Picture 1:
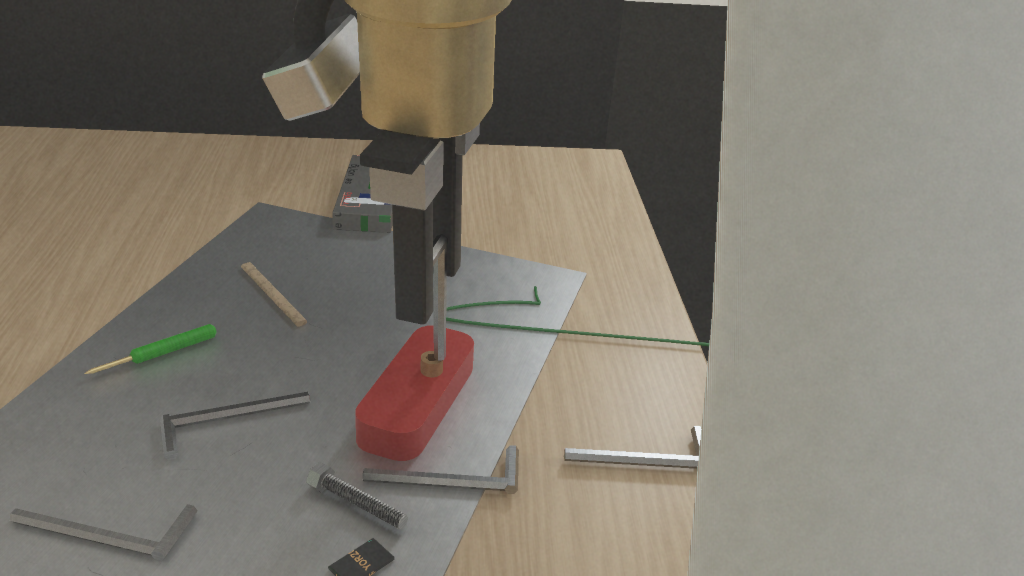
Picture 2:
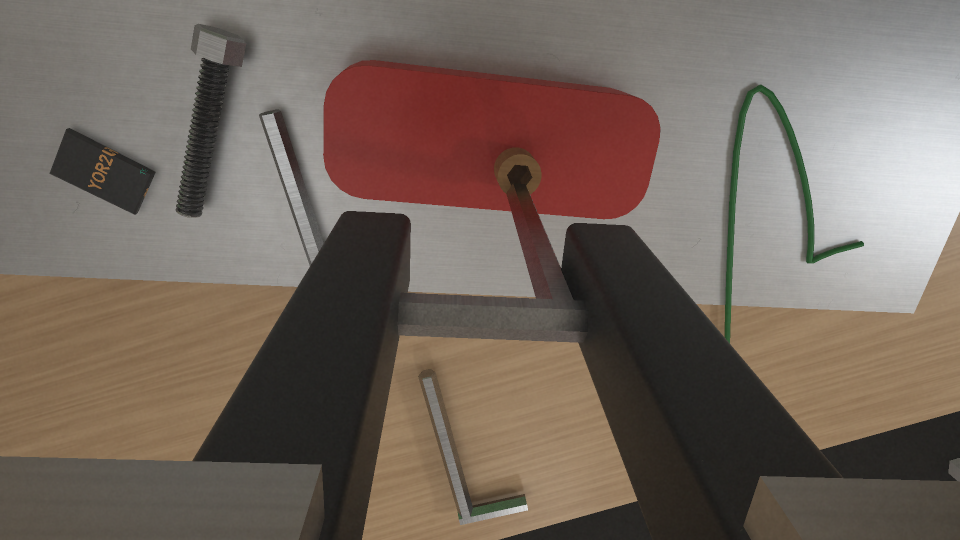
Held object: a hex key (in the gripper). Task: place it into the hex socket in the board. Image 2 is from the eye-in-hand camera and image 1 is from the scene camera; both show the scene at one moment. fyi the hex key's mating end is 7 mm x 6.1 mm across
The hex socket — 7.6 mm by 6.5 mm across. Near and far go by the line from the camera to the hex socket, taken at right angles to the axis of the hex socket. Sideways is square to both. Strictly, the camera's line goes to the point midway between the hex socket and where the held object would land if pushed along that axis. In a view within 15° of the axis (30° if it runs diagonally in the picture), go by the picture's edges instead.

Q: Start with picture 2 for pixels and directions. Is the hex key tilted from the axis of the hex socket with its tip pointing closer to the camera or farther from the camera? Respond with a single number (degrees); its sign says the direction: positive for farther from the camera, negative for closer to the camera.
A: 2
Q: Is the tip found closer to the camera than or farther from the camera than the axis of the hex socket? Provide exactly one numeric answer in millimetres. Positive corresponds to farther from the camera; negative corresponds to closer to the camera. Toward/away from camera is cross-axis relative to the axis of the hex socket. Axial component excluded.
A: 4
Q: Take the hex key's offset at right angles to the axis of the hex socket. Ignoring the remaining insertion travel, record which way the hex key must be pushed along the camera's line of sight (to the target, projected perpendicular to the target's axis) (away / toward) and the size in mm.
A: Toward, 4 mm
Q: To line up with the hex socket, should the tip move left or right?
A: Right
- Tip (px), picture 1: (439, 357)
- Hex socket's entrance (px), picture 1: (432, 357)
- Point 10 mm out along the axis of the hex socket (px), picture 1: (432, 343)
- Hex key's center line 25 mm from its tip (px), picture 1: (439, 322)
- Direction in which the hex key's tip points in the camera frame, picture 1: [-0.05, 0.81, 0.58]
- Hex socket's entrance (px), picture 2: (519, 176)
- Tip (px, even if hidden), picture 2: (518, 193)
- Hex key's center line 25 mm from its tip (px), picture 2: (527, 220)
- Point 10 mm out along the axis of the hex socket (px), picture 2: (525, 185)
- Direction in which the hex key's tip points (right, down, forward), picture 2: [-0.04, -0.40, 0.92]
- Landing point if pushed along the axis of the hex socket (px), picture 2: (517, 192)
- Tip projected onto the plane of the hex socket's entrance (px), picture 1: (439, 359)
